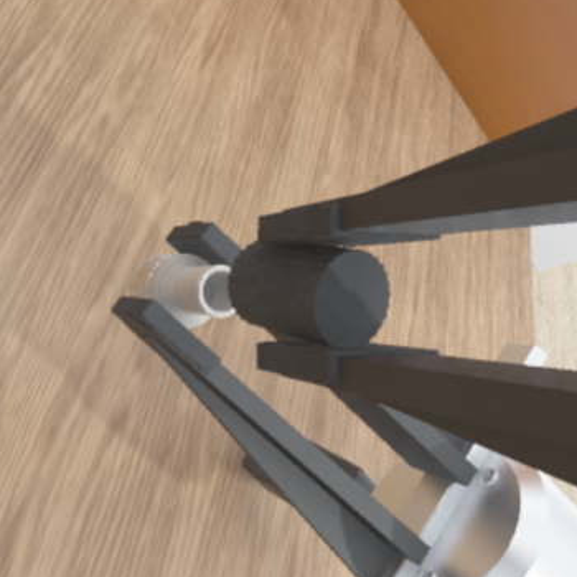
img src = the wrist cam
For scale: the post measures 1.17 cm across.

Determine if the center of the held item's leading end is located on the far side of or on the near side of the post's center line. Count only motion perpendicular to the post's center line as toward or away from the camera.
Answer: near side
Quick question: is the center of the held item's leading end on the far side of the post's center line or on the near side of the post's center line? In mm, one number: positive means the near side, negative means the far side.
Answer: 1.6
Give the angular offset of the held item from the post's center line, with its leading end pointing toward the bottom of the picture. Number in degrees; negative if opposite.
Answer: -8
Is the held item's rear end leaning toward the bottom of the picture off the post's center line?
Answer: yes
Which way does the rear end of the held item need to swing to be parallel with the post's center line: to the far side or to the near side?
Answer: near side
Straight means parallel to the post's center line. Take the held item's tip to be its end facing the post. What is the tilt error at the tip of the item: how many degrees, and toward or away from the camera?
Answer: 8° toward the camera
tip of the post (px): (221, 291)
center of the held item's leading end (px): (263, 282)
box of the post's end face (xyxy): [198, 265, 244, 317]
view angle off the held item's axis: 38°
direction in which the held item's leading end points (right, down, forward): [-0.46, -0.14, 0.88]
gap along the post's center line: 21.1 mm
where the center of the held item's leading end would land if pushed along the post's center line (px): (215, 283)
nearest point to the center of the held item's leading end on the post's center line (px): (270, 291)
